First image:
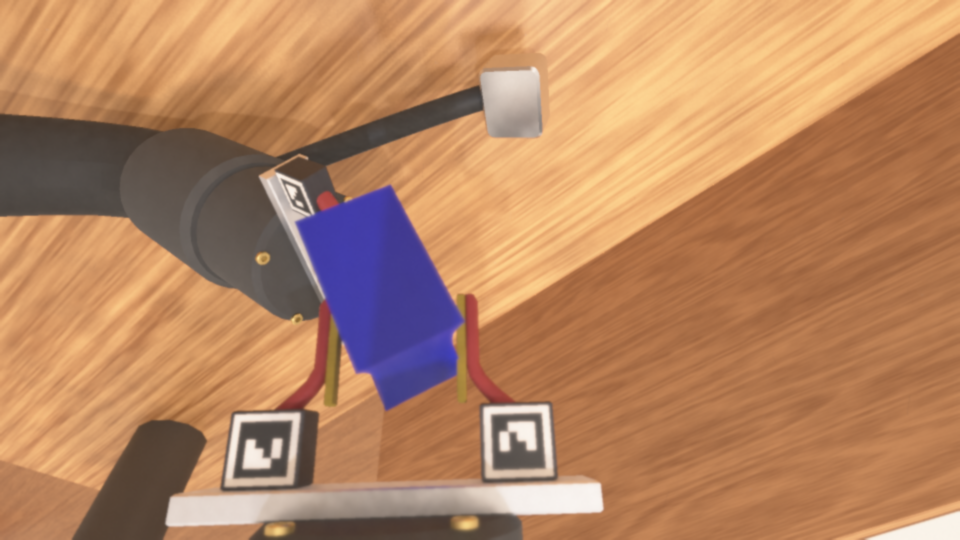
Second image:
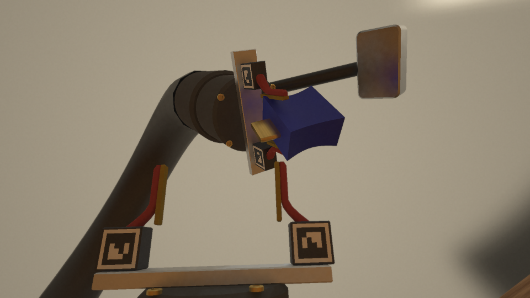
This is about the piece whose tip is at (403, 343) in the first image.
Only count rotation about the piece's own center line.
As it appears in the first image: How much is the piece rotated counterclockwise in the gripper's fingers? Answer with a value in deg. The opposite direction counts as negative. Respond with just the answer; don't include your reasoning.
26

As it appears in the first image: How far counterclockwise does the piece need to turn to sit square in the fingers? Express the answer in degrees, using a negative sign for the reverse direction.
-26

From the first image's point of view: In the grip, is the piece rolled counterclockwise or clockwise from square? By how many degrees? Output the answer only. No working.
Counterclockwise, 26°

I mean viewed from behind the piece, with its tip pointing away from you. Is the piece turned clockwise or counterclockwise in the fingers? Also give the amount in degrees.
Counterclockwise, 26°
